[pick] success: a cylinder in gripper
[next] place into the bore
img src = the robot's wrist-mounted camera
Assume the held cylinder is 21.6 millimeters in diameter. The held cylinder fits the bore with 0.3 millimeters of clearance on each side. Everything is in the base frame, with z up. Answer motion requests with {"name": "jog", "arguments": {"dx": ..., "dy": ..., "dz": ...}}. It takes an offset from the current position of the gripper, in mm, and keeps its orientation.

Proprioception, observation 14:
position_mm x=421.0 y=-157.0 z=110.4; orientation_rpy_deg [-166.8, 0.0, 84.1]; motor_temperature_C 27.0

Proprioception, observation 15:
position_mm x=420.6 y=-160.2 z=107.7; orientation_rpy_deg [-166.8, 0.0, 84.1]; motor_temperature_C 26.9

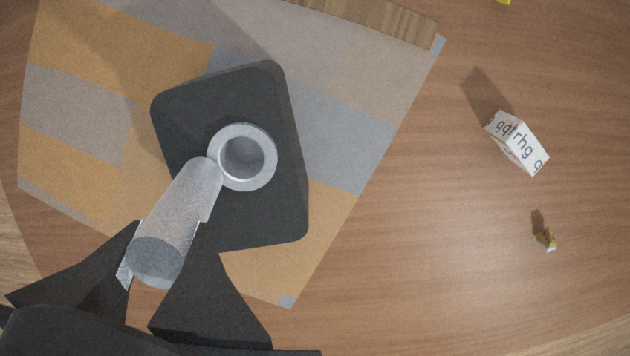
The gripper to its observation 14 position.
{"name": "jog", "arguments": {"dx": 0.4, "dy": 3.2, "dz": 2.7}}
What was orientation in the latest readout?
[-166.8, 0.0, 84.1]
